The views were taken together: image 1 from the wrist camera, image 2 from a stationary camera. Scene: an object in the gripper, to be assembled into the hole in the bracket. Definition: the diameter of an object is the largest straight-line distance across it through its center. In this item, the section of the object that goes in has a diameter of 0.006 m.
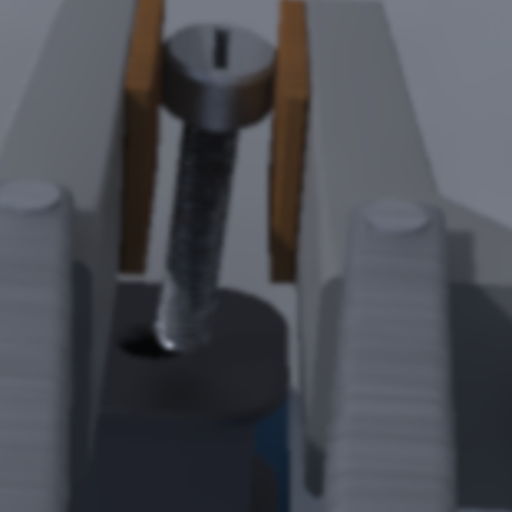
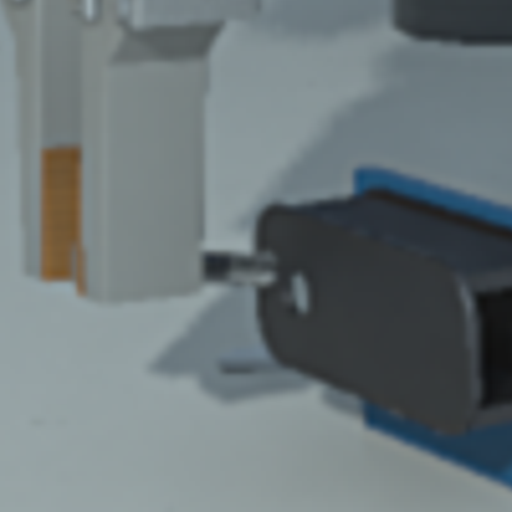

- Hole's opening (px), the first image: (152, 341)
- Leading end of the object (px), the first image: (183, 335)
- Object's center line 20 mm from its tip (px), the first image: (203, 182)
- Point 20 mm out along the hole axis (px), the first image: (159, 175)
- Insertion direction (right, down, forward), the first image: [-0.03, 0.92, 0.40]
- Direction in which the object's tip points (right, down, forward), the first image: [-0.08, 0.83, 0.55]
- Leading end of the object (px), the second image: (268, 269)
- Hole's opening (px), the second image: (295, 293)
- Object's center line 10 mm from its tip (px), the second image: (217, 267)
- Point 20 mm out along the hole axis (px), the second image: (195, 311)
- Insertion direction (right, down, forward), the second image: [0.87, -0.14, 0.47]
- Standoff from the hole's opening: 3 mm
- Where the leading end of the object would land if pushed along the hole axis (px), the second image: (284, 267)
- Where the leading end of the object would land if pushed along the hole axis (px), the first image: (182, 361)
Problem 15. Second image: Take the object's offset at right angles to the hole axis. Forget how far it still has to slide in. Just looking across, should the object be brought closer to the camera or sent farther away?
closer
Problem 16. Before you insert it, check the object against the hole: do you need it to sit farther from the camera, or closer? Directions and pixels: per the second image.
Closer
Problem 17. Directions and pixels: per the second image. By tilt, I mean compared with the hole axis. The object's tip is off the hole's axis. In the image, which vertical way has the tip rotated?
Down
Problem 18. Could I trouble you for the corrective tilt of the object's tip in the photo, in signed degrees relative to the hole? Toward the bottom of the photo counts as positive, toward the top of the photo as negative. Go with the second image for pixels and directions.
-10.7°
